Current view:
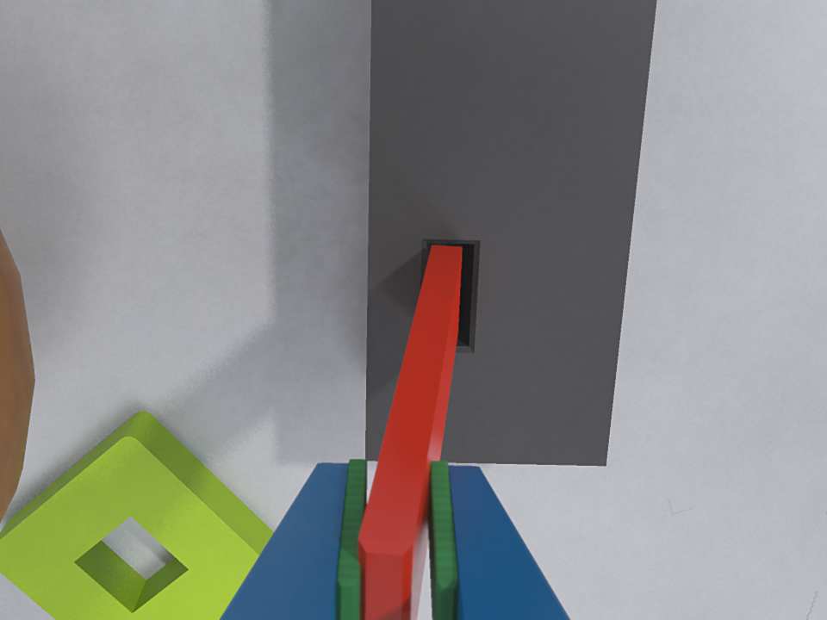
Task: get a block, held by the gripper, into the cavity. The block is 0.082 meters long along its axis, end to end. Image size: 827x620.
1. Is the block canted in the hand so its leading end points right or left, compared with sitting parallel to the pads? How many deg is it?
Right, 6°
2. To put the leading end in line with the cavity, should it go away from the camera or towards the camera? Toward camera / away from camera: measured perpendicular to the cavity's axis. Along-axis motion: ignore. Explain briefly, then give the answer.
Leading end at (445, 287), cavity at (448, 297)
Gap along the axis ≈ 0.8 mm
Pushed straight in, it lands at (445, 286)
Its miss has a component of 11.2 px towards the camera
Scale that way ≈ 5.55 px/mm
Offset = 11.2 / 5.55 = 2.0 mm
=> Away
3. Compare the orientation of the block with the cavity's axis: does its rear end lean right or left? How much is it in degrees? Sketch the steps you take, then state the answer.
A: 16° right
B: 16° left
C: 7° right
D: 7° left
Leading end at (445, 287)
50 mm back along its center line: (416, 439)
If it were straight, that would be at (462, 417)
The difference has a component of 48.3 px left
At about 8.19 px/mm, that's 48.3 / 8.19 = 5.9 mm
Its rear end leans asin(5.9 / 50) = 7° that way, so its leading end points right
=> D
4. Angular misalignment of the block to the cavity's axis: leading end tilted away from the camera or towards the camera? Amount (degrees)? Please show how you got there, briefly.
Leading end at (445, 287)
50 mm back along its center line: (416, 439)
If it were straight, that would be at (462, 417)
The difference has a component of 17.5 px away from the camera
At about 7.38 px/mm, that's 17.5 / 7.38 = 2.4 mm
Its rear end leans asin(2.4 / 50) = 3° that way, so its leading end points towards the camera
=> Towards, 3°
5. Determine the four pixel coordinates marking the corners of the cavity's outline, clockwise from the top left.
(427, 244), (474, 245), (469, 348), (423, 347)
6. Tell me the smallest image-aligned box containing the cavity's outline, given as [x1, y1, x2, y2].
[423, 244, 474, 348]
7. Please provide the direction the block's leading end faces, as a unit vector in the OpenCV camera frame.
[0.10, -0.40, 0.91]
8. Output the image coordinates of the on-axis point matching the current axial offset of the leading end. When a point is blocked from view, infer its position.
(448, 298)
